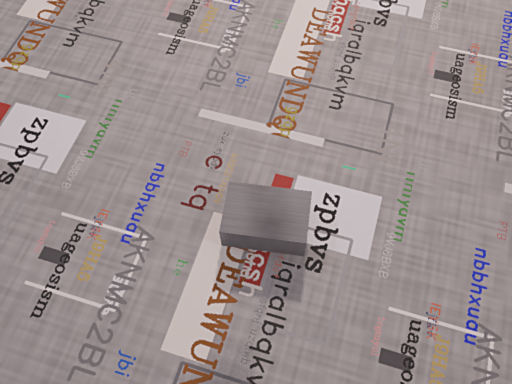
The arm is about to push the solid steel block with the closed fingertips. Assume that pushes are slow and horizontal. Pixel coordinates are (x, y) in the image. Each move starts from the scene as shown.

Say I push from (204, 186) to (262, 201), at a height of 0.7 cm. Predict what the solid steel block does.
It slides, and turns clockwise by about 25° (seen from above).

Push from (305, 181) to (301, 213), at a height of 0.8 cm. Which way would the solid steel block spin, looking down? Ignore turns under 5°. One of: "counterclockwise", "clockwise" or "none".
clockwise

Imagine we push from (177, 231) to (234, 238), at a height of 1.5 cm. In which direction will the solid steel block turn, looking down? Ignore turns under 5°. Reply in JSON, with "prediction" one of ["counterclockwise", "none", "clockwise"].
{"prediction": "counterclockwise"}
